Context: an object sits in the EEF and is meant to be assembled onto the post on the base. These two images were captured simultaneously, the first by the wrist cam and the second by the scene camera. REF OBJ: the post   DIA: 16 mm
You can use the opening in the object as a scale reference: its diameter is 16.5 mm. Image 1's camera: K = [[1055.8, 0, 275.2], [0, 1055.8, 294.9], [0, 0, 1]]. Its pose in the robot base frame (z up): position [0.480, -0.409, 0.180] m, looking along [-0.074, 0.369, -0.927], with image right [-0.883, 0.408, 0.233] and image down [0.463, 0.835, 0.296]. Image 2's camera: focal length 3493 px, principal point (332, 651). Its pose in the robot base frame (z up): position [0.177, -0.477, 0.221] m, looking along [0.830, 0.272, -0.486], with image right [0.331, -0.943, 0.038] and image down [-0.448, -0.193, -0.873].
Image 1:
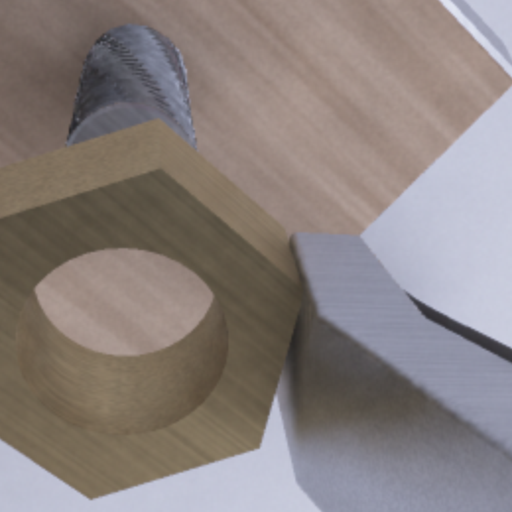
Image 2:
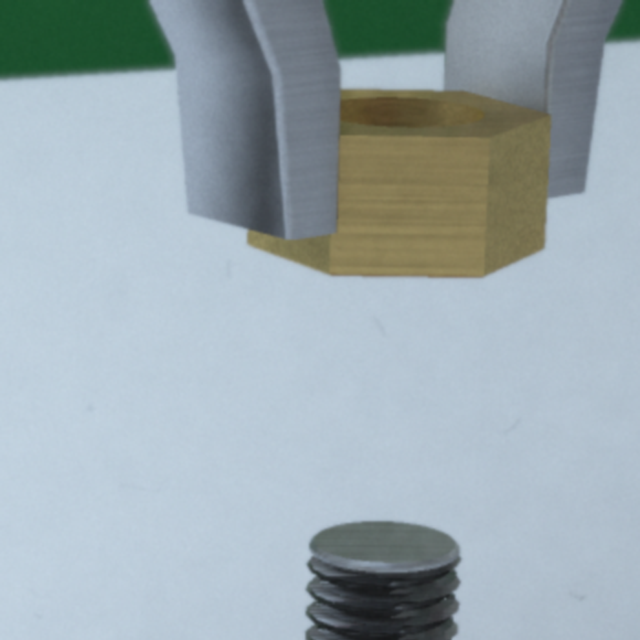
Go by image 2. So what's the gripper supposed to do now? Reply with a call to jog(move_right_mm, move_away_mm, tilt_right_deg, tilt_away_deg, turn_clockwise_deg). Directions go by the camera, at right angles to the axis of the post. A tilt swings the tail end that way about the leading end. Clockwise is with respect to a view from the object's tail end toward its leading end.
jog(-0.2, 0.0, 0, 0, 0)
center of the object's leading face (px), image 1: (126, 274)
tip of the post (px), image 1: (131, 169)
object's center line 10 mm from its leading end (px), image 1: (124, 325)
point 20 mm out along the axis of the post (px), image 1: (128, 233)
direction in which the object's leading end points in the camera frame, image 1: [-0.11, -0.42, 0.90]
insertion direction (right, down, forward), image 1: [-0.11, -0.42, 0.90]
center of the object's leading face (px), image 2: (396, 248)
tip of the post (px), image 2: (384, 541)
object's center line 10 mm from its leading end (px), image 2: (399, 148)
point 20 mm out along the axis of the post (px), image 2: (391, 350)
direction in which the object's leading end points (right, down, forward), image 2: [-0.03, 0.95, 0.32]
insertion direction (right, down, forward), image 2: [-0.03, 0.95, 0.32]
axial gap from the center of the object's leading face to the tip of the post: 30 mm
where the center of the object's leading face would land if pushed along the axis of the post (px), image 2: (386, 541)
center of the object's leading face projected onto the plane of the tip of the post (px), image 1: (130, 168)
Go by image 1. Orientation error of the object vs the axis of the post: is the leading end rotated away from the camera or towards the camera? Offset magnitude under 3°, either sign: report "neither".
neither
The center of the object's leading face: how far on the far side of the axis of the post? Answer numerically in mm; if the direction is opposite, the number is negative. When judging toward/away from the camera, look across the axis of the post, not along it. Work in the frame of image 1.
0
